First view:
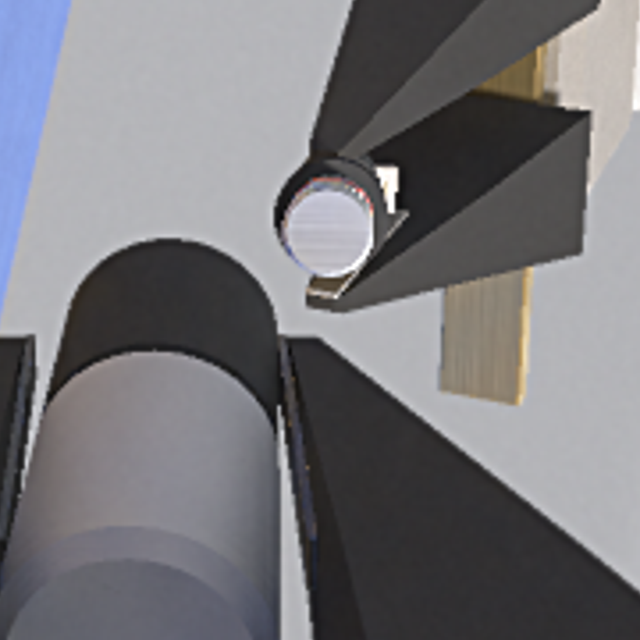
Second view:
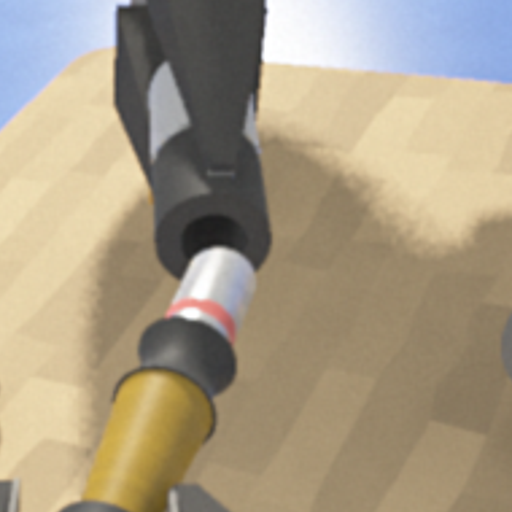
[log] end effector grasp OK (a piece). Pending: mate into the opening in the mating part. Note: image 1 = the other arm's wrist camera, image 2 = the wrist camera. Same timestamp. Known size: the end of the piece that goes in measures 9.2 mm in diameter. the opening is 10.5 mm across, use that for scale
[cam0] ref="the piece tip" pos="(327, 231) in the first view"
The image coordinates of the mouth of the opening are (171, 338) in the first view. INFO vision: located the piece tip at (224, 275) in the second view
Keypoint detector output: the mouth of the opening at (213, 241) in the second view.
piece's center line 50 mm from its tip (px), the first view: (335, 199)
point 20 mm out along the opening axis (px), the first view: (182, 249)
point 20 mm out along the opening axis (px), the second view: (220, 322)
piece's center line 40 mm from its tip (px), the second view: (140, 463)
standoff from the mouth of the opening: 27.6 mm
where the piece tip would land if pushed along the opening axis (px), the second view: (213, 164)
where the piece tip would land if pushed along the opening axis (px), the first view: (337, 352)
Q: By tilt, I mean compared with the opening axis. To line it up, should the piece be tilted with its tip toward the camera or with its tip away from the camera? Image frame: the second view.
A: Tilt it 6° with its tip toward the camera.
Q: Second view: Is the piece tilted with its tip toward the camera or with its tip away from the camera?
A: It's tilted 6° with its tip away from the camera.
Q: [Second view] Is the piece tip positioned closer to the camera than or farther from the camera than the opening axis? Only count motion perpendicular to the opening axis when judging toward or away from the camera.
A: closer
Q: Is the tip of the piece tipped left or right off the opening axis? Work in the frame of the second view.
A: right
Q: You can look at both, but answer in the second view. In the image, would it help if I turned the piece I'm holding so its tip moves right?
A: No
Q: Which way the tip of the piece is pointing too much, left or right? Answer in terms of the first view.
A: It points too much to the left.
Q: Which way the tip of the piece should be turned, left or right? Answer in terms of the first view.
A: It should be turned to the right.
